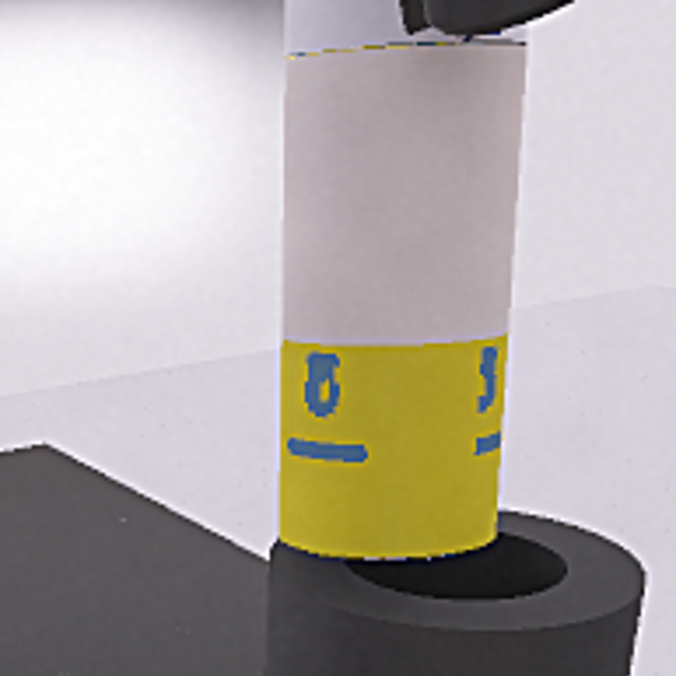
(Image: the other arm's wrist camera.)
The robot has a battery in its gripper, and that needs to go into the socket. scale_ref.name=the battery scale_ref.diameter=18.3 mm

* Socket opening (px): (453, 560)
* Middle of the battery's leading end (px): (385, 538)
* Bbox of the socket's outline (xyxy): [343, 525, 567, 600]
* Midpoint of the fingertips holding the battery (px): (420, 3)
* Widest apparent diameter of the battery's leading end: 216 px
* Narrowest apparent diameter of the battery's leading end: 45 px
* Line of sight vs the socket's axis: 71°
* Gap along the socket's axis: 1.8 mm
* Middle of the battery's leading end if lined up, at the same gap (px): (456, 541)
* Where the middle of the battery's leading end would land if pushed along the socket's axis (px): (383, 558)
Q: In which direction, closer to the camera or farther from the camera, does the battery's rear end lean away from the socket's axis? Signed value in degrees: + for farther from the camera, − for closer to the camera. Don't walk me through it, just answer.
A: 6
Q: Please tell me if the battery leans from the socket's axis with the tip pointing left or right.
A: Right
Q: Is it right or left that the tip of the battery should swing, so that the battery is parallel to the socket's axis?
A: Left
